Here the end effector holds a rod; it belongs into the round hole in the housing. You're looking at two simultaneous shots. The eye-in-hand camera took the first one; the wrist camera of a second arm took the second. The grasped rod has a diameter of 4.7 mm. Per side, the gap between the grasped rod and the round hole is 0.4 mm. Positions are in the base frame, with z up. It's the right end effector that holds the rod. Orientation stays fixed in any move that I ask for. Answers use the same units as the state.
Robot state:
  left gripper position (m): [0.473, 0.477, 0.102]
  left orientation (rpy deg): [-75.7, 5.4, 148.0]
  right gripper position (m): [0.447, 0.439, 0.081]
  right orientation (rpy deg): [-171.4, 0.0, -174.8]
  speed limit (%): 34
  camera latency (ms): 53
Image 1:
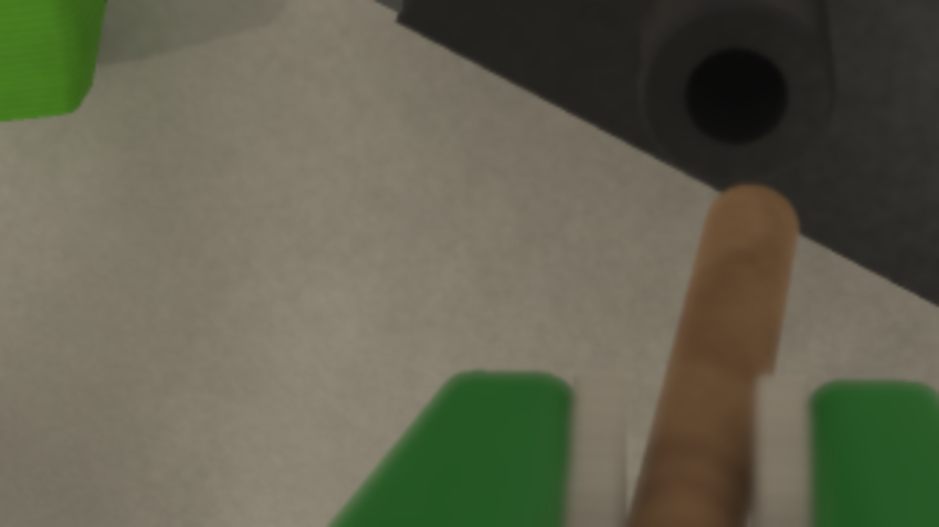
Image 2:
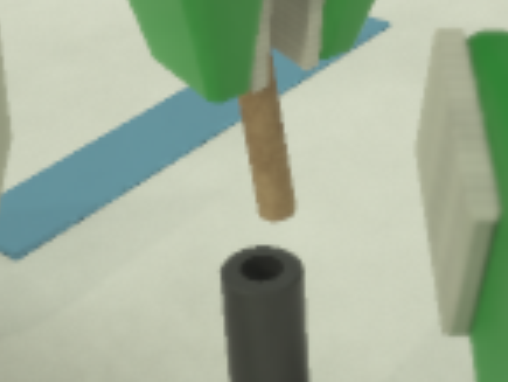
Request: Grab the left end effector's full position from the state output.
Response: [0.473, 0.477, 0.102]
